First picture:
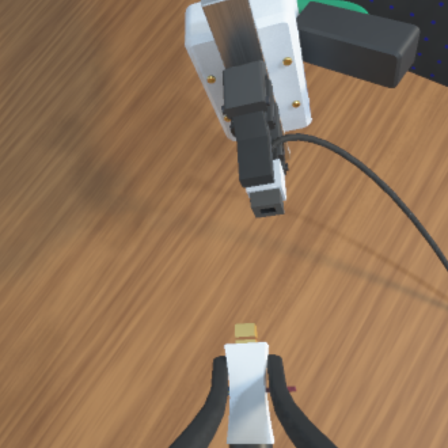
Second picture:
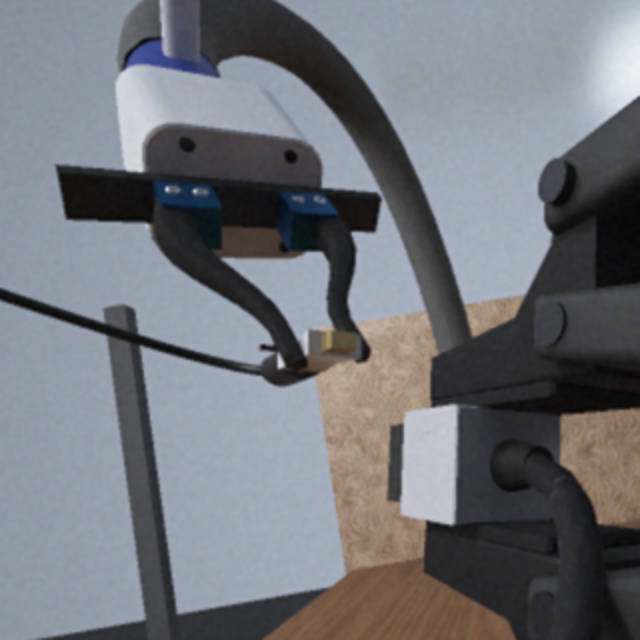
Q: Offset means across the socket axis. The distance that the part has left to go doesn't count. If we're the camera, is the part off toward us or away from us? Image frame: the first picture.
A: toward us
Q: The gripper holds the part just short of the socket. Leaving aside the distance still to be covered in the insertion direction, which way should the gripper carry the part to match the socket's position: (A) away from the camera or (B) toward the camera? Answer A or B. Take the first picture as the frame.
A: A
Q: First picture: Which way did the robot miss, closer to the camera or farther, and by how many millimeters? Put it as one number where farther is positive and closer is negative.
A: -31 mm
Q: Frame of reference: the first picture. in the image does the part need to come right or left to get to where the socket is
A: right
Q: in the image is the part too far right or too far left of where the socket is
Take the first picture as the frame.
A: too far left
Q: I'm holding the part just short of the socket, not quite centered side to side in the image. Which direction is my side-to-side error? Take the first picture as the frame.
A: Leftward.
